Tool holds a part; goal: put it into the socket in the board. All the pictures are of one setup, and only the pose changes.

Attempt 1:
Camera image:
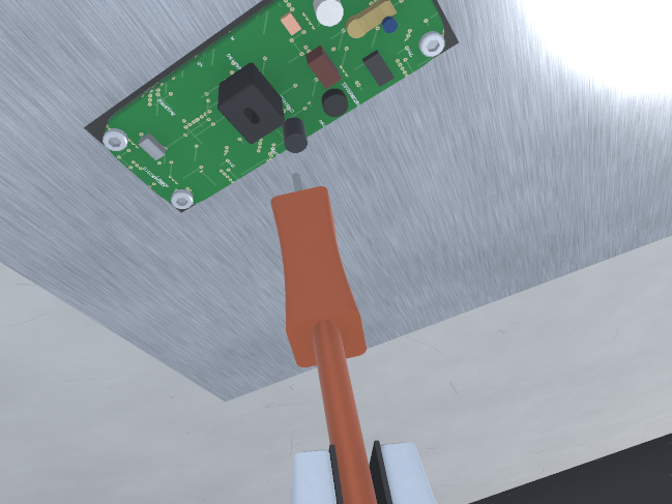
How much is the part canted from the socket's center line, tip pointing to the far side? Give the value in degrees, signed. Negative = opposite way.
0

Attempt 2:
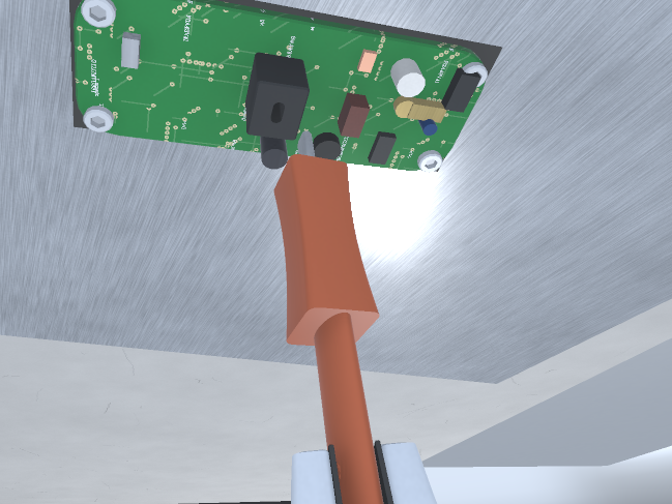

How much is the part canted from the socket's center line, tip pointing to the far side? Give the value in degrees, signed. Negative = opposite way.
-7
